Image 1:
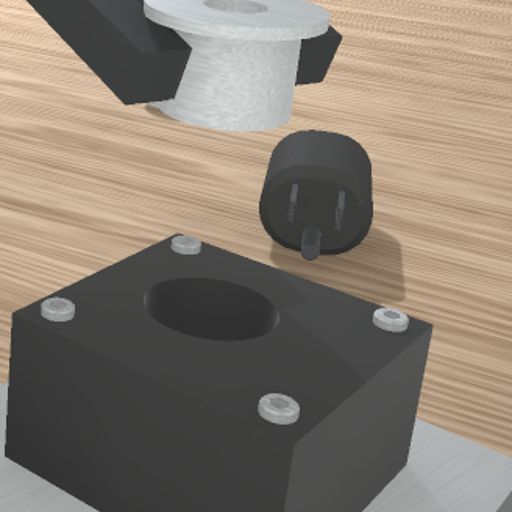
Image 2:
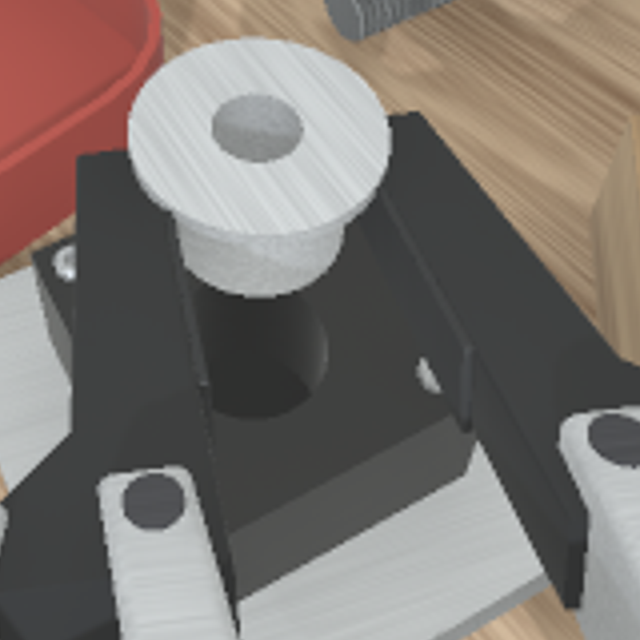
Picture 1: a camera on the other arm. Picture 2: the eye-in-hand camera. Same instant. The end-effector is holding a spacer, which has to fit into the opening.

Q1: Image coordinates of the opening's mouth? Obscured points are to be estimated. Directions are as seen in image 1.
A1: [210, 307]
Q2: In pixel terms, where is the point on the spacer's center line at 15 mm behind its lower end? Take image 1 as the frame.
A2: [233, 21]
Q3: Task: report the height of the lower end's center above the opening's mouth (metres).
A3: 0.035 m
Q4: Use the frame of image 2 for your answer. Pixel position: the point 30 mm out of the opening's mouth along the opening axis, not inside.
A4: [249, 227]
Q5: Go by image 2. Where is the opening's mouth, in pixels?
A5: [247, 343]
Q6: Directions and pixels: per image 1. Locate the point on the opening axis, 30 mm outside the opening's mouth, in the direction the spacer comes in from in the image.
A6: [229, 145]
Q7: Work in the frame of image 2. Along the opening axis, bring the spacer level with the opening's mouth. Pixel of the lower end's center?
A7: [251, 359]
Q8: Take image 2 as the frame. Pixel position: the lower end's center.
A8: [253, 220]
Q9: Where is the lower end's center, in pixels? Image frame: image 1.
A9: [223, 109]
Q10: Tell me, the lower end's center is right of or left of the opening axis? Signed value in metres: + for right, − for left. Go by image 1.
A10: -0.002
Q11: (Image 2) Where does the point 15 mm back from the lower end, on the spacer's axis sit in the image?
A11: [256, 142]
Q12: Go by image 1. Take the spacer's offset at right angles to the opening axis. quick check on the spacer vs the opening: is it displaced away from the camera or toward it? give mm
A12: away from the camera, 2 mm
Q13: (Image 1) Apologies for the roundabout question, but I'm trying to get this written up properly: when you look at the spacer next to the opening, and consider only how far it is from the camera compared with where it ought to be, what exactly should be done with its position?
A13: Move it closer to the camera
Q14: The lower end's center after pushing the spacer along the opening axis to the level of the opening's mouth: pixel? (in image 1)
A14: [201, 300]
